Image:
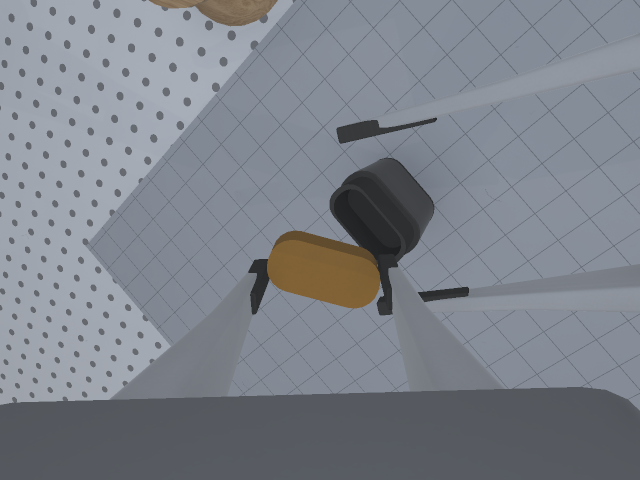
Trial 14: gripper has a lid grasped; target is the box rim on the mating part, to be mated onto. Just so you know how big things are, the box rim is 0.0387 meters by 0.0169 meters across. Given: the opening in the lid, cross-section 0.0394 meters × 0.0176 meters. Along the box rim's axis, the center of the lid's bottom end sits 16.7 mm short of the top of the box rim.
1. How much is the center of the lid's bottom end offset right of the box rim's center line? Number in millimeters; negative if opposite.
-12.9
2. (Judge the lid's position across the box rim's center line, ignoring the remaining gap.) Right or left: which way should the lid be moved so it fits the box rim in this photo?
right
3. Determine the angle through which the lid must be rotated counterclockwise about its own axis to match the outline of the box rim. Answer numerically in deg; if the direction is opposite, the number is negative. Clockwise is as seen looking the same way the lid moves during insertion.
-31.7
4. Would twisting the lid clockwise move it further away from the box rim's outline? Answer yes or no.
No
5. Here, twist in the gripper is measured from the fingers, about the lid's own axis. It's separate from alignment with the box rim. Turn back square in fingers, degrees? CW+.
-17.9°
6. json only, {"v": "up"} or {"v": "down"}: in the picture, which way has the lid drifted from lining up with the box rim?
{"v": "down"}
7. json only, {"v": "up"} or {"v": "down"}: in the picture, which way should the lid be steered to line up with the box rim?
{"v": "up"}
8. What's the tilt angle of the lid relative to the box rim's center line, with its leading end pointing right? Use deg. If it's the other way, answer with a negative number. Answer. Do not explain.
-16.2
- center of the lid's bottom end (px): (324, 263)
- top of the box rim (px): (367, 225)
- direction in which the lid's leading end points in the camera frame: [0.03, -0.26, 0.97]
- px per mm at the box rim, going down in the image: 2.4
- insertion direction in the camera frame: [0.31, -0.25, 0.92]
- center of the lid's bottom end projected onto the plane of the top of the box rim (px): (336, 251)
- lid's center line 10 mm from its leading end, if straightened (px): (316, 270)
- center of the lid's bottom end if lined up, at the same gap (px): (357, 235)
